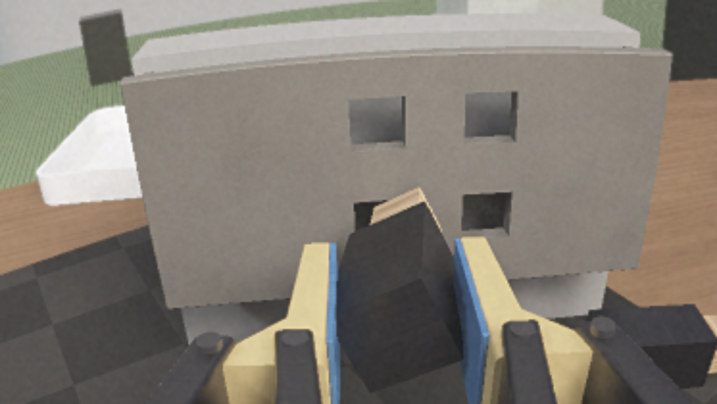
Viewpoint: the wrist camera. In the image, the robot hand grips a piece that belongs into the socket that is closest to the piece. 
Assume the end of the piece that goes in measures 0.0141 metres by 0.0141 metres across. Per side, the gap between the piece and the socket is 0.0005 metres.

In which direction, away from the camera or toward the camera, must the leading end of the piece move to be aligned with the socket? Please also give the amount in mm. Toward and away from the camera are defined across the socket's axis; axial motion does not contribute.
away, 1.4 mm

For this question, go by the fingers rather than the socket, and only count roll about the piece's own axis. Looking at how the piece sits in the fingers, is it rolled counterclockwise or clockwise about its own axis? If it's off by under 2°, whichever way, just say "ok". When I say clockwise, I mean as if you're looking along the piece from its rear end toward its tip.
counterclockwise

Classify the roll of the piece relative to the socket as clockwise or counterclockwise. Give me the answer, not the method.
counterclockwise

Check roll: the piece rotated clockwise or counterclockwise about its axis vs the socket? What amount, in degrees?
counterclockwise, 26.0°

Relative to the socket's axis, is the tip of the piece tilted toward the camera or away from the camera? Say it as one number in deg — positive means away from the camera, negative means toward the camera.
8.9

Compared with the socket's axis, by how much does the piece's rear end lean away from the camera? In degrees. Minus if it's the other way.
-8.9

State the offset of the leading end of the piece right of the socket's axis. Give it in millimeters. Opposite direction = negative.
8.0

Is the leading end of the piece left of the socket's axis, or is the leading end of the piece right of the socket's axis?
right

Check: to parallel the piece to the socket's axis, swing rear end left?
no

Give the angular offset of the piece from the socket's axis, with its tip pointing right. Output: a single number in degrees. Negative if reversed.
10.0
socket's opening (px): (380, 224)
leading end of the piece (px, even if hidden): (408, 217)
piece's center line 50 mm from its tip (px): (398, 305)
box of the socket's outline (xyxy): [353, 198, 406, 249]
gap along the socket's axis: 3.9 mm
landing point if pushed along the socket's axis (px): (405, 211)
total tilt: 13.3°
